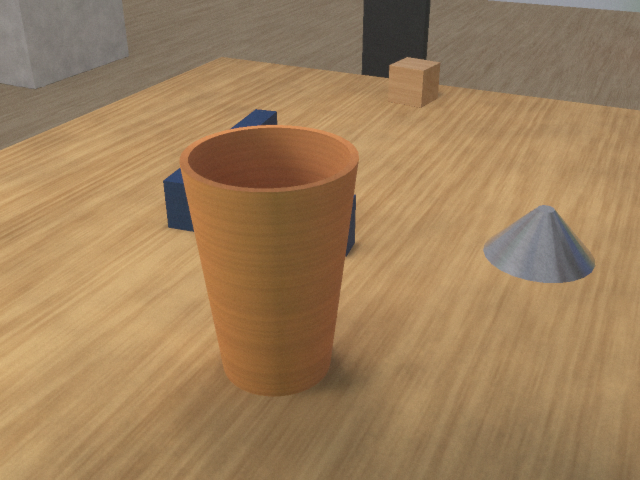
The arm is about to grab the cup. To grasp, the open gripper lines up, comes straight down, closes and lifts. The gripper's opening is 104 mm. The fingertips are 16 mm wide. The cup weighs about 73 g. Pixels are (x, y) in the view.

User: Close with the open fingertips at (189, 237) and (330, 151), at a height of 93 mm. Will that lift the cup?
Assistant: Yes.
